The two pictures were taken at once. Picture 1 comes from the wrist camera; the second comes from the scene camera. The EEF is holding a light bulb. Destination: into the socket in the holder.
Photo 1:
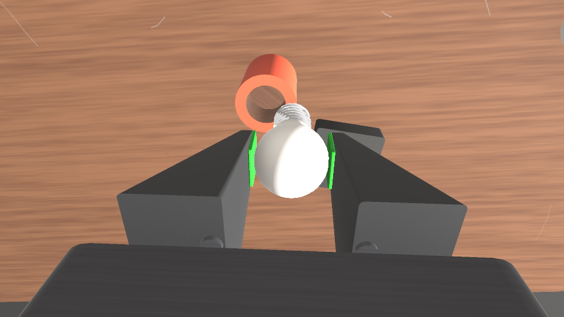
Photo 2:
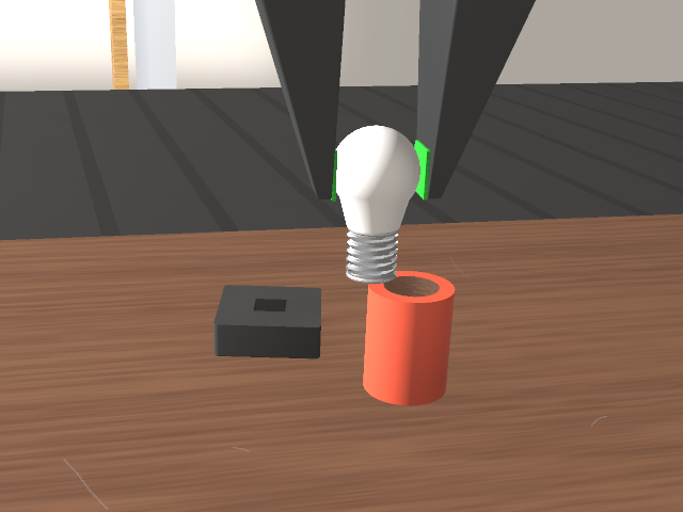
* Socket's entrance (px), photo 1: [265, 104]
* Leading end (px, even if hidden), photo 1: [292, 119]
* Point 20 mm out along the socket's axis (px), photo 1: [262, 122]
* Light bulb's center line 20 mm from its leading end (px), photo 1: [291, 140]
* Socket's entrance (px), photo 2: [411, 286]
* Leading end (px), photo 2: [370, 276]
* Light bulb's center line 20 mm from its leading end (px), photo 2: [373, 217]
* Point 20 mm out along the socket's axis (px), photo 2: [415, 227]
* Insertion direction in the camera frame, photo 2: [-0.04, 0.94, 0.34]
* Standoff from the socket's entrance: 1.4 mm
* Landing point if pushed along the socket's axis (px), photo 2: [370, 279]
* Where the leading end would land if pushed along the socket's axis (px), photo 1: [292, 118]

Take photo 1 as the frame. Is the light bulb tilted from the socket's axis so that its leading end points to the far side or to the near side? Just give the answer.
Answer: Near side

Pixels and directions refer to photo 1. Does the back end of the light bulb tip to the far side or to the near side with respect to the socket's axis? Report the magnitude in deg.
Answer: 2° to the far side

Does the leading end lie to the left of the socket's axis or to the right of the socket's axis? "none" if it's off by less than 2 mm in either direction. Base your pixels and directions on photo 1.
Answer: Right

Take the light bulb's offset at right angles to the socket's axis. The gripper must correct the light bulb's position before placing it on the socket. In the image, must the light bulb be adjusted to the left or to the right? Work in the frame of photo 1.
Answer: To the left

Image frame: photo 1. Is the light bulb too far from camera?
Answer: Yes

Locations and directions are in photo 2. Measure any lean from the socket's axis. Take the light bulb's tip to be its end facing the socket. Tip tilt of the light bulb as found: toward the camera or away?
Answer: As found, the tip is tilted 2° toward the camera.
